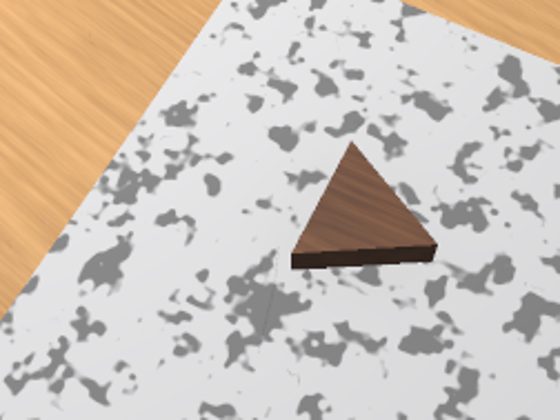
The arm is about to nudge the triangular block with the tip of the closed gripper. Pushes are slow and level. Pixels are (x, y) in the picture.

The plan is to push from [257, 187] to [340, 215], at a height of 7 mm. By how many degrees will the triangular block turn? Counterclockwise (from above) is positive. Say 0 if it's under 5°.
0

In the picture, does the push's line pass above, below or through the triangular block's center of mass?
Through it

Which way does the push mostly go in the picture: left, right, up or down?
right
